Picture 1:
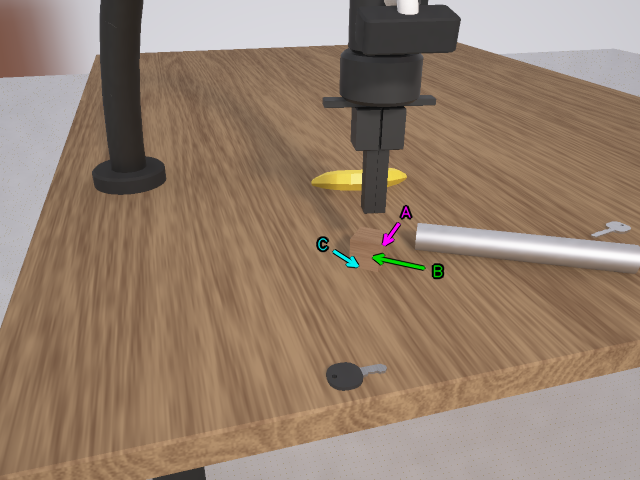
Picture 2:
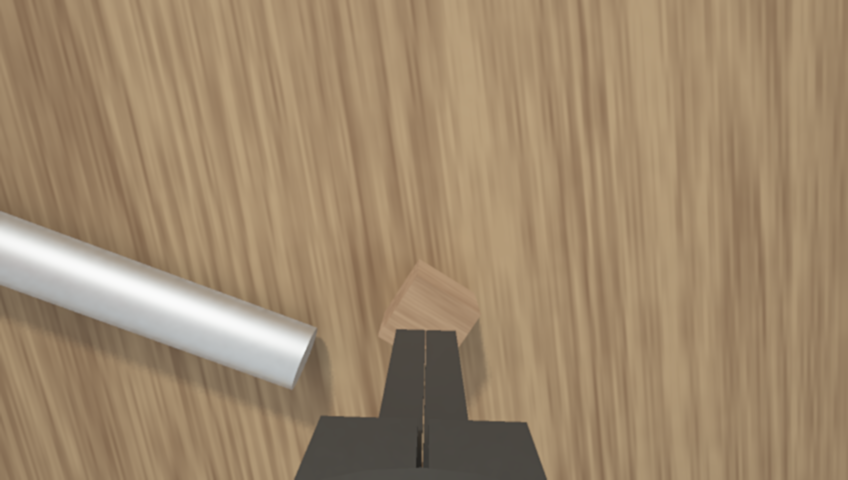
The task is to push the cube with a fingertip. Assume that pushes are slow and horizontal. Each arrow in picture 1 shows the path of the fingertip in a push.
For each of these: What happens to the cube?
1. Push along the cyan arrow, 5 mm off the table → It slides, and turns counterclockwise by about 45° (seen from above).
